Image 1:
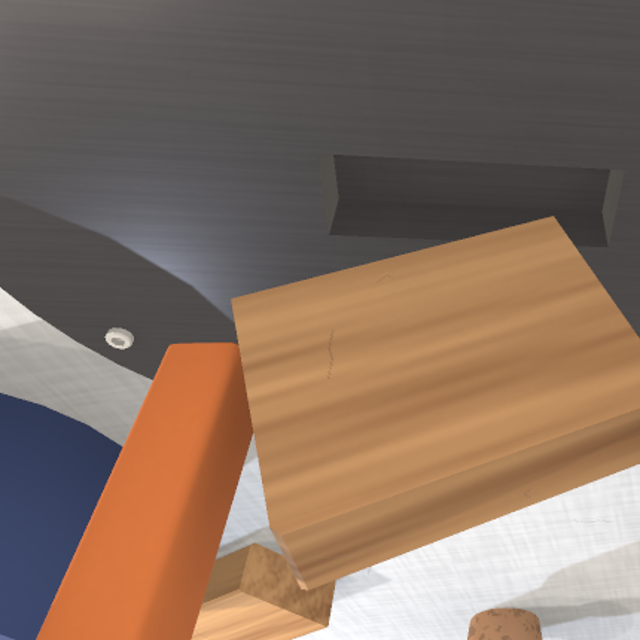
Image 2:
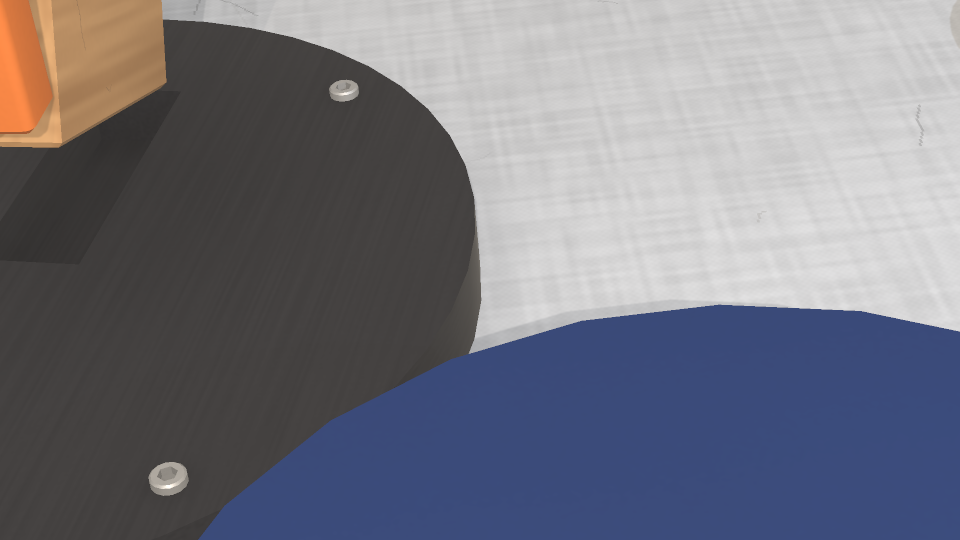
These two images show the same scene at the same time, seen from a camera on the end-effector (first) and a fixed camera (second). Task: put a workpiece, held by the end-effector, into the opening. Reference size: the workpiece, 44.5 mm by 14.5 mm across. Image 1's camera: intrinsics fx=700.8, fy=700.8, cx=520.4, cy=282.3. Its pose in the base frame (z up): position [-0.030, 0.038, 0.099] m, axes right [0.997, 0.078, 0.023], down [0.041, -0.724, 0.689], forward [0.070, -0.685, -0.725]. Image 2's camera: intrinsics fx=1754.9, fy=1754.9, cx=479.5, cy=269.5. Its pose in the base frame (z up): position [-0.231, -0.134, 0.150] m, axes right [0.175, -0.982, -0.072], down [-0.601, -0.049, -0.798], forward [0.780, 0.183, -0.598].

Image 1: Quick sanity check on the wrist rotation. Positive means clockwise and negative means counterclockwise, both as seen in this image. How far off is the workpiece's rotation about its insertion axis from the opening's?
-4°
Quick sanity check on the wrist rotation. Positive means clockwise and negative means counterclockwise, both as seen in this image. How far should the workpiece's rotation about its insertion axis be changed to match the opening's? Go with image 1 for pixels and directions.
4°
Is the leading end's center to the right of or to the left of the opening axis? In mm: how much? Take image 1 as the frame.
Left, 8.4 mm
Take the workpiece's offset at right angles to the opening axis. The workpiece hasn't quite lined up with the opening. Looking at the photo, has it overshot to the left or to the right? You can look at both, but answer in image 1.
It has overshot to the left.
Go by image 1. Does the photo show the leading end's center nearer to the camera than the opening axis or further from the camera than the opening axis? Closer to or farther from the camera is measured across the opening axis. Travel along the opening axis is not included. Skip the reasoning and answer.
Further
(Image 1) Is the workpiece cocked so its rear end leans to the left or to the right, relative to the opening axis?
Right
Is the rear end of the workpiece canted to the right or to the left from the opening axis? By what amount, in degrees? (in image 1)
Right, 21°
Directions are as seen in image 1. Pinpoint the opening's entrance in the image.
(472, 203)
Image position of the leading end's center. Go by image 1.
(406, 288)
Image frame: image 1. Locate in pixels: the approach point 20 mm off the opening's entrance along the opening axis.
(467, 294)
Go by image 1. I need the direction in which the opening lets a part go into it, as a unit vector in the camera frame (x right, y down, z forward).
[-0.02, -0.69, 0.72]
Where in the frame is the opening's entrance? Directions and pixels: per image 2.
(84, 169)
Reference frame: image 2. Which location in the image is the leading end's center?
(68, 114)
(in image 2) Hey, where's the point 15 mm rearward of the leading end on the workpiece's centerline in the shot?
(60, 5)
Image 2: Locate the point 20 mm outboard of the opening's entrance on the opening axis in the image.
(55, 51)
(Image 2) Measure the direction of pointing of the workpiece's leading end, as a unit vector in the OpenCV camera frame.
[0.01, 0.96, 0.27]
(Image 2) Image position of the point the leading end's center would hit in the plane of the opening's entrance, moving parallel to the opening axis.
(90, 205)
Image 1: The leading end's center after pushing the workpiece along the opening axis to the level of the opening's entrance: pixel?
(415, 222)
